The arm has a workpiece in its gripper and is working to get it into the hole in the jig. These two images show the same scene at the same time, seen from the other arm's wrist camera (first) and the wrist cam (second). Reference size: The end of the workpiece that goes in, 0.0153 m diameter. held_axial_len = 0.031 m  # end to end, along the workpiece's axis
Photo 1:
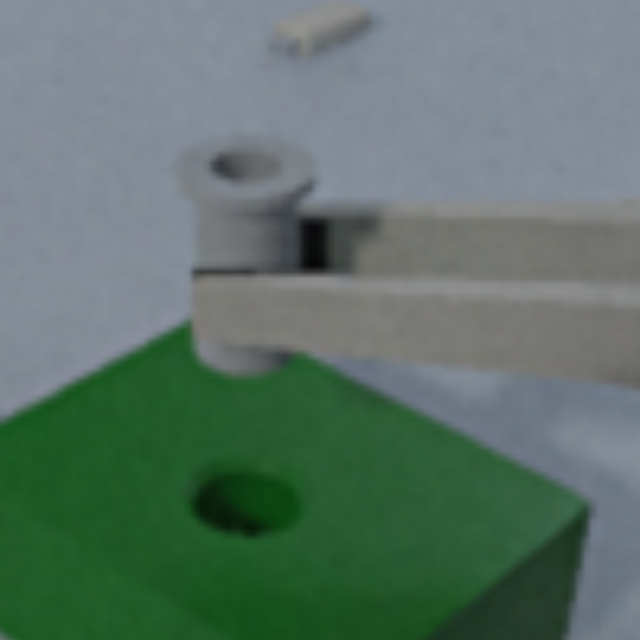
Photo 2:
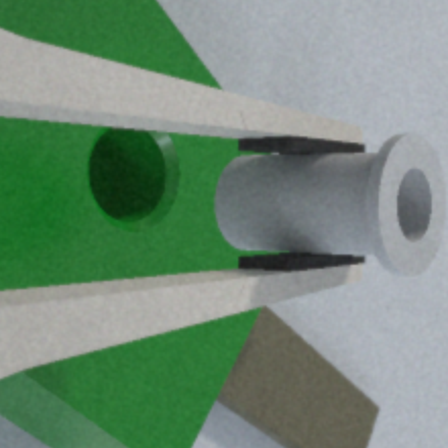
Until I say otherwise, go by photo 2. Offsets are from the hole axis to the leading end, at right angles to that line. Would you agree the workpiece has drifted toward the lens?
No

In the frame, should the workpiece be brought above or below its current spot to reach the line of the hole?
Above

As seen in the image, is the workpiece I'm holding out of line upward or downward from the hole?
downward

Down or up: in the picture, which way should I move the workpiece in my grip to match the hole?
up

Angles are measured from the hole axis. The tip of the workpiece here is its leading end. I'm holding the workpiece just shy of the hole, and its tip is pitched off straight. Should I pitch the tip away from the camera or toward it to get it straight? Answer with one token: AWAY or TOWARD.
AWAY

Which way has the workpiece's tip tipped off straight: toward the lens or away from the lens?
Toward the lens, by 2°.
